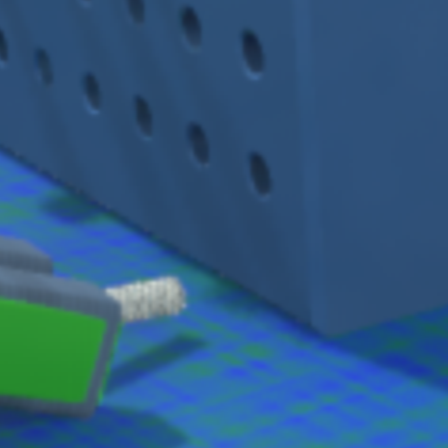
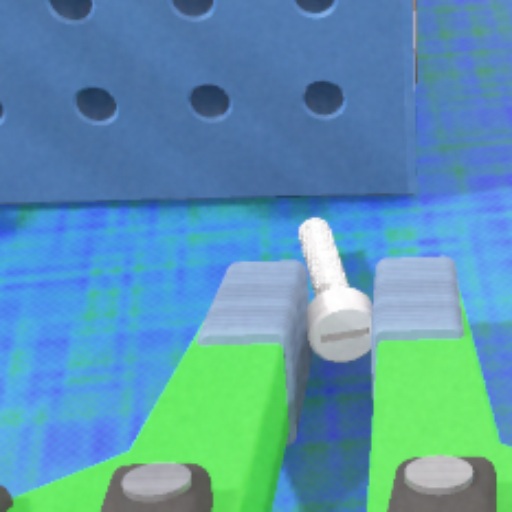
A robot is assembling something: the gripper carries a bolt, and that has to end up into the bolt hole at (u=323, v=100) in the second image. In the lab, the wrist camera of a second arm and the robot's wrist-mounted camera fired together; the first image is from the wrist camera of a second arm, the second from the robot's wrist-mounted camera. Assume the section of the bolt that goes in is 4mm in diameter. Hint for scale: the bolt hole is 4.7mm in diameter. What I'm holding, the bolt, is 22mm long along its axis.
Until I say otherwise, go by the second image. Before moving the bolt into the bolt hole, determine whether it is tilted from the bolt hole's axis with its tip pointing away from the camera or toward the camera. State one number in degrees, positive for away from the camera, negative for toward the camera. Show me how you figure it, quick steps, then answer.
Tip at (314, 232)
20 mm back along its center line: (342, 325)
If it were straight, that would be at (304, 350)
The difference has a component of 23.3 px toward the camera
At about 6.56 px/mm, that's 23.3 / 6.56 = 3.6 mm
Its tail end leans asin(3.6 / 20) = 10° that way, so its tip points away from the camera
=> 10
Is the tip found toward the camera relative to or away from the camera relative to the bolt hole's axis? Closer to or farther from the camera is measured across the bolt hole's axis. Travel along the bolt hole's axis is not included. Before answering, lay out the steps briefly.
The second image: tip at (314, 232), bolt hole at (323, 100)
The first image: tip at (173, 295), bolt hole at (258, 175)
Let g be the gap along the axis, d the offset away from the second image's camera, and s the offset to the right in the second image
s ≈ 0.2 mm
In the second image it looks 15.7 mm out along the axis: 0.55 g + 0.83 d = 15.7
In the first image it looks 11.9 mm out along the axis: 0.89 g + 0.22 d - 0.4 s = 11.9
Solving: g = 10.5 mm, d = 12.0 mm
=> away
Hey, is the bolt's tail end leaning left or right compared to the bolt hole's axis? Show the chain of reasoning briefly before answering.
Tip at (314, 232)
20 mm back along its center line: (342, 325)
If it were straight, that would be at (304, 350)
The difference has a component of 35.1 px right
At about 9.3 px/mm, that's 35.1 / 9.3 = 3.8 mm
Its tail end leans asin(3.8 / 20) = 11° that way, so its tip points left
=> right
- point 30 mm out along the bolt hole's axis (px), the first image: (6, 235)
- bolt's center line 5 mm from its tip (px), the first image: (138, 302)
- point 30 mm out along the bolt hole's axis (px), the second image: (309, 265)
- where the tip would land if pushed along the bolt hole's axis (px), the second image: (318, 179)
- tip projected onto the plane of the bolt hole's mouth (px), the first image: (257, 273)
